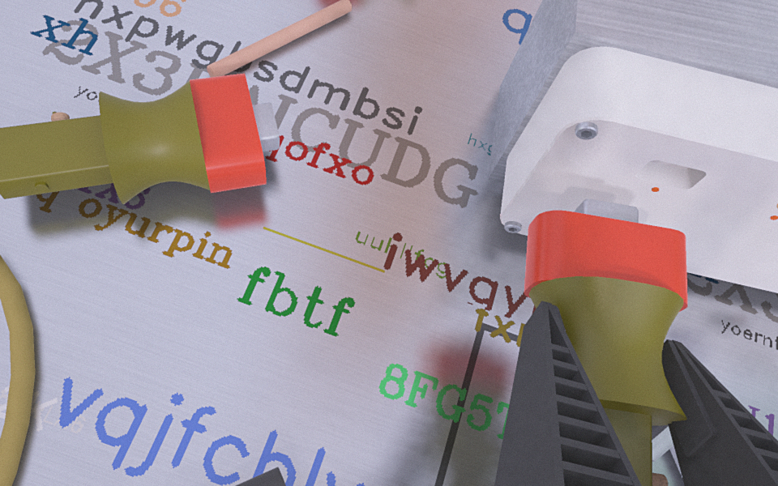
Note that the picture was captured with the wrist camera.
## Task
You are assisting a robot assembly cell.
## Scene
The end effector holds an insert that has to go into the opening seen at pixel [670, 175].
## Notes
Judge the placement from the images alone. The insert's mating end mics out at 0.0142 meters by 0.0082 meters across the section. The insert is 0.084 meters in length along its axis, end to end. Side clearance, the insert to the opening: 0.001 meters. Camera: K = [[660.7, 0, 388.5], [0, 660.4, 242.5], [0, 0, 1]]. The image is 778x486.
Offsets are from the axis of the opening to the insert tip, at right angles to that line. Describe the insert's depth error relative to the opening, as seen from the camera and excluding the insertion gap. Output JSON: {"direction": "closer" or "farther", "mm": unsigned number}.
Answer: {"direction": "closer", "mm": 10.9}
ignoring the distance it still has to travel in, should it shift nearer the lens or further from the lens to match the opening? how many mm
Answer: further from the lens, 10.9 mm
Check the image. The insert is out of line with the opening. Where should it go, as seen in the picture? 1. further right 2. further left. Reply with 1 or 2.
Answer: 1
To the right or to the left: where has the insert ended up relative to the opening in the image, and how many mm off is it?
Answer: To the left, 15.7 mm
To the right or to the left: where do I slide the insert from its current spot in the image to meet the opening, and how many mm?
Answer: To the right, 15.7 mm
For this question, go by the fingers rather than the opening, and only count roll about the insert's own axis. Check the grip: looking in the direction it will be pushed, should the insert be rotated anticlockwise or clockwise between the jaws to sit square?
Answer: It should be rotated clockwise between the jaws.
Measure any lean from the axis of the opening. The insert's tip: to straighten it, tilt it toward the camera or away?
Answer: Away, by 4.3°.
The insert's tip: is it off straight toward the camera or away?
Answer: Toward, by 4.3°.
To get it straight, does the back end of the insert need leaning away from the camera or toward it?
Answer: Toward the camera
